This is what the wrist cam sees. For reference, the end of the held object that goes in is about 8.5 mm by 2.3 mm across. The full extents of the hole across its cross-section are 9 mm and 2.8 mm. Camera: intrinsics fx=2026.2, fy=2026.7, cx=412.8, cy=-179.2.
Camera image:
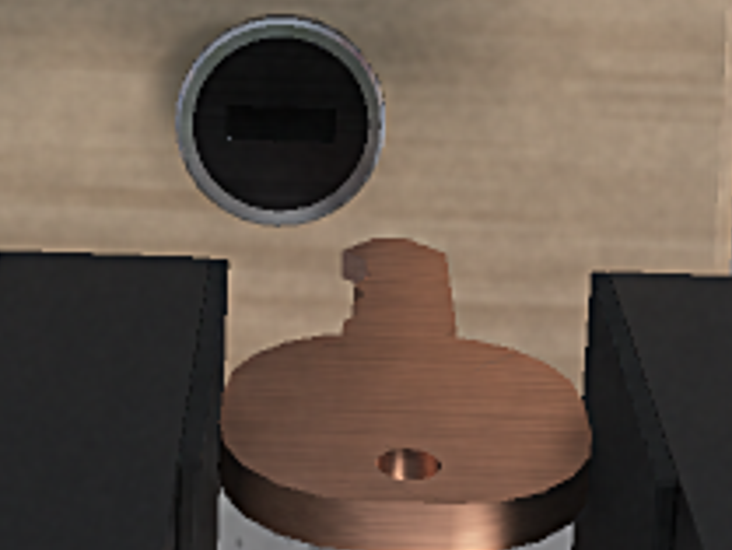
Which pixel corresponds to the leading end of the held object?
(391, 251)
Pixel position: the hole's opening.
(280, 124)
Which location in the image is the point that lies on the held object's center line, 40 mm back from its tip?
(408, 497)
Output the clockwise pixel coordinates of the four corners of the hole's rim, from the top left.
(226, 104), (336, 109), (335, 143), (224, 139)
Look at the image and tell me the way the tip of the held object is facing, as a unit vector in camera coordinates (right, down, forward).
[-0.04, -0.17, 0.98]
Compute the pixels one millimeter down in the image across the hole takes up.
12.1
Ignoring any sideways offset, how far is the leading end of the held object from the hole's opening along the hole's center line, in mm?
Hard to tell when looking along the axis: about 0 to 14 mm. A side view would help.
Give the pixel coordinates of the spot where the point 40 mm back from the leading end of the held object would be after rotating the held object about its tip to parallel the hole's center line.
(413, 421)
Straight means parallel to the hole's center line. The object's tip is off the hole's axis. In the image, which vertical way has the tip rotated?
Up
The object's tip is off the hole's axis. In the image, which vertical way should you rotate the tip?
Down
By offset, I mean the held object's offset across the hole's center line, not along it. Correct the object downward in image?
No
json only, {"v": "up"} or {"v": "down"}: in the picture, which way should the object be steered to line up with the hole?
{"v": "up"}
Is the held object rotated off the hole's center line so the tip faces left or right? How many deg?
0 degrees
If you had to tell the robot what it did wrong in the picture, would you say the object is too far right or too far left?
I'd say it's too far right.
